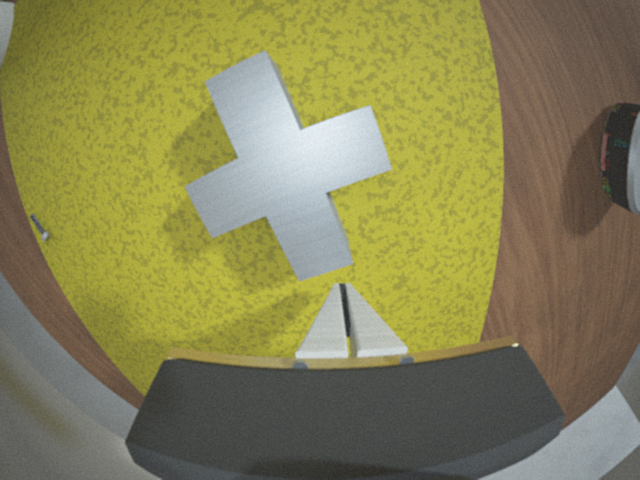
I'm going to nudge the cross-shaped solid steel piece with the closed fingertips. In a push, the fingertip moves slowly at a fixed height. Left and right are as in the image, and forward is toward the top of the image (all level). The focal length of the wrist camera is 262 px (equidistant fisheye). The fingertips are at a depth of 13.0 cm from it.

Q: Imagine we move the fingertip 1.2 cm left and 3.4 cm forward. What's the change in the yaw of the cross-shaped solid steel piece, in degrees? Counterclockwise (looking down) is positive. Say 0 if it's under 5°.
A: 0
